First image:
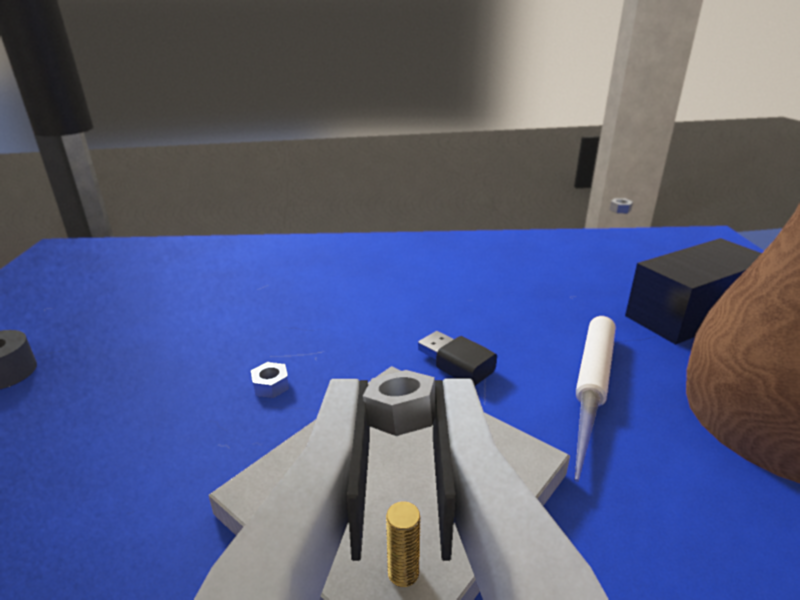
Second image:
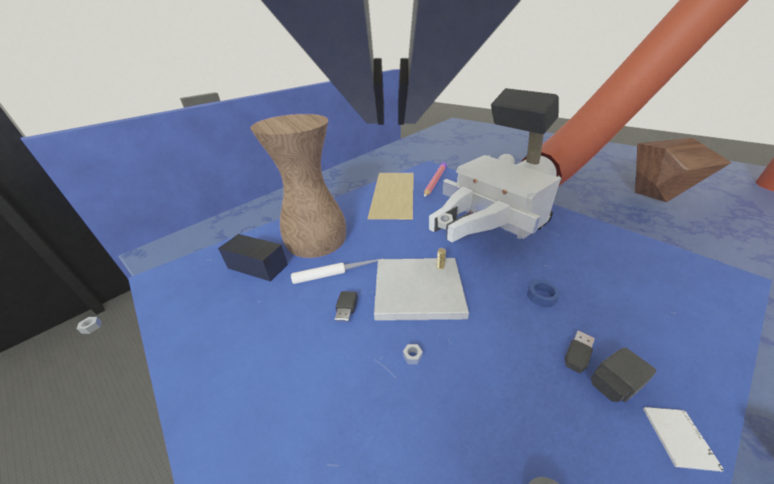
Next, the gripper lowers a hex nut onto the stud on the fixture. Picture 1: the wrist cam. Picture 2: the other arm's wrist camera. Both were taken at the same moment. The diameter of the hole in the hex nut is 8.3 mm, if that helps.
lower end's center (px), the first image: (403, 417)
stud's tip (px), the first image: (403, 514)
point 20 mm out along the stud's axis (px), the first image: (402, 449)
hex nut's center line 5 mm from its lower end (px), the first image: (400, 394)
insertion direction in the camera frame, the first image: [0.01, 0.87, 0.49]
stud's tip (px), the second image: (441, 250)
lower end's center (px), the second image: (444, 223)
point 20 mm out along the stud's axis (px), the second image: (443, 233)
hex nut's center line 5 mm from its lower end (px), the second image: (445, 219)
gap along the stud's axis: 29.9 mm
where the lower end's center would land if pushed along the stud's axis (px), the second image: (442, 249)
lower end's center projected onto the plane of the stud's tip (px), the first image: (403, 518)

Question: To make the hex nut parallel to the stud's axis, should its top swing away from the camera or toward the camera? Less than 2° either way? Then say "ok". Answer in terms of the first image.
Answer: toward

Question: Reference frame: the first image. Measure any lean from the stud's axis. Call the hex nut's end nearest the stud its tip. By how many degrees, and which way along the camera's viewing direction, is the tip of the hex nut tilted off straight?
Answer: 12° toward the camera

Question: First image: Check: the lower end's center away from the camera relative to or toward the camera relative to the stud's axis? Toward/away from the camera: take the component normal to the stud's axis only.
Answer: toward

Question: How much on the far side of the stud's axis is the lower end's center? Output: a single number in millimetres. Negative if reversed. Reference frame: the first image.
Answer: -1.2

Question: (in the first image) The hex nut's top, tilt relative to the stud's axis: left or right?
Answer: left

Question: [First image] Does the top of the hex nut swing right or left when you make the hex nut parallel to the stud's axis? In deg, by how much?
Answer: 6° right

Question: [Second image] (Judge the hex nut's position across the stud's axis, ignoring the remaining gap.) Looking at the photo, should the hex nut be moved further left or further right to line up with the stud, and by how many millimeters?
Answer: Further left, 0.7 mm

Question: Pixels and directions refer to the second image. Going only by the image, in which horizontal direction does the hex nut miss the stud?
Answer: Rightward

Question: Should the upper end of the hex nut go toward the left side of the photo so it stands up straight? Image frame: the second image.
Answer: No

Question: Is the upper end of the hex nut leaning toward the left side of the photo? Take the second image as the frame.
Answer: Yes
